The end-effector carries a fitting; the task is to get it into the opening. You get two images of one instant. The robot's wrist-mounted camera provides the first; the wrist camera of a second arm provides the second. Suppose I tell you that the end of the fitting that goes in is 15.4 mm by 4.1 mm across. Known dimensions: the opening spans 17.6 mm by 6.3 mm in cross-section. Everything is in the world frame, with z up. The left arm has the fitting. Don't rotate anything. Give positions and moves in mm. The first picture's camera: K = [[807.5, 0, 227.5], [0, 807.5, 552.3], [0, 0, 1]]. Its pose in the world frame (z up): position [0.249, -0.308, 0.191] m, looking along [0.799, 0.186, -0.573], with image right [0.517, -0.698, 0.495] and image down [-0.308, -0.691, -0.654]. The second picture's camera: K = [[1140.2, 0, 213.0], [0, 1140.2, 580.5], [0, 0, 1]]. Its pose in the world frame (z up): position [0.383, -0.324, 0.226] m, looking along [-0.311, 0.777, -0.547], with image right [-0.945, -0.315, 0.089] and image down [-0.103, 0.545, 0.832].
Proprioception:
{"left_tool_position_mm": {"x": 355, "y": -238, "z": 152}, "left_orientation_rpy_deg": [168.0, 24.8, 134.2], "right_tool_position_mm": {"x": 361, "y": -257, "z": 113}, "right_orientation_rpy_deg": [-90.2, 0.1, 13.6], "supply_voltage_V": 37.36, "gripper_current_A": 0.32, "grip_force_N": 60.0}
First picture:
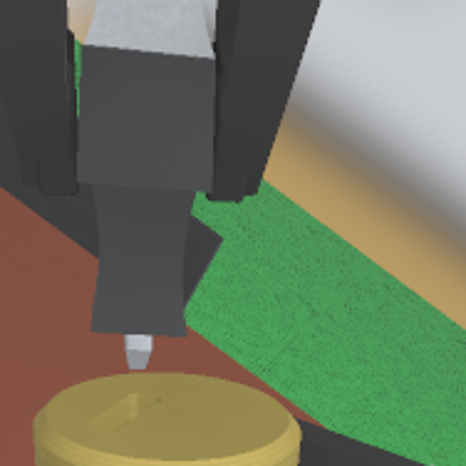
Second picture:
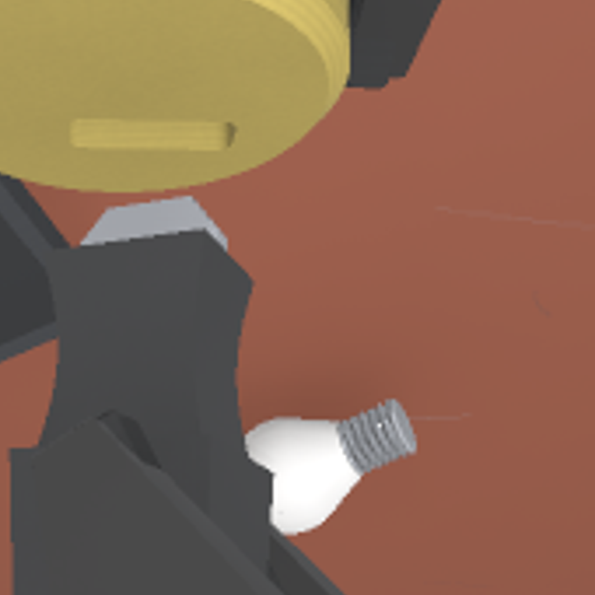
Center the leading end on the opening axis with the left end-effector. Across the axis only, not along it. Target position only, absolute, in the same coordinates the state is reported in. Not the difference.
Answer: {"x": 354, "y": -237, "z": 151}
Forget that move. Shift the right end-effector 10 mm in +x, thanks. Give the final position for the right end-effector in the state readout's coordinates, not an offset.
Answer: {"x": 371, "y": -257, "z": 113}
